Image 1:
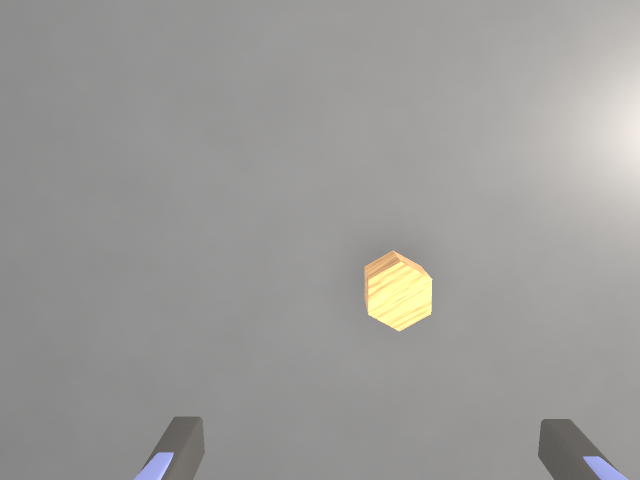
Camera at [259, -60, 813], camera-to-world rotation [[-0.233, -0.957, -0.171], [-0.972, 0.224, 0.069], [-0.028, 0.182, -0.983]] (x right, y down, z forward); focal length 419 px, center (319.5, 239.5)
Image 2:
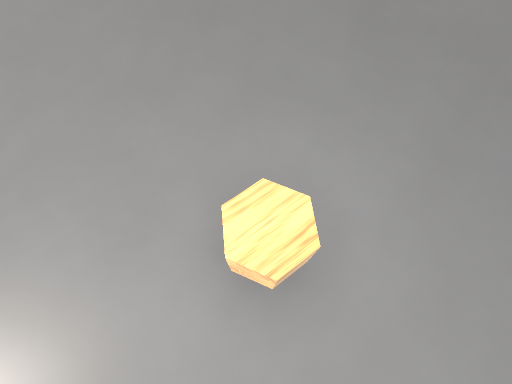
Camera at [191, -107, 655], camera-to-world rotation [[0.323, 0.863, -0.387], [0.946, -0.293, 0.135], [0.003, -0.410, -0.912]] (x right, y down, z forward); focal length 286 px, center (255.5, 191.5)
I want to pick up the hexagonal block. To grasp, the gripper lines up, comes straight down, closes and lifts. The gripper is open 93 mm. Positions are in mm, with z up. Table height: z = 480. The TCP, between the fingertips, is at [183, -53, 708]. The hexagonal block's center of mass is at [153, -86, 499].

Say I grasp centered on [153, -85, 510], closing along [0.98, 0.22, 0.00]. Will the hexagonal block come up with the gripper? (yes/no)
yes
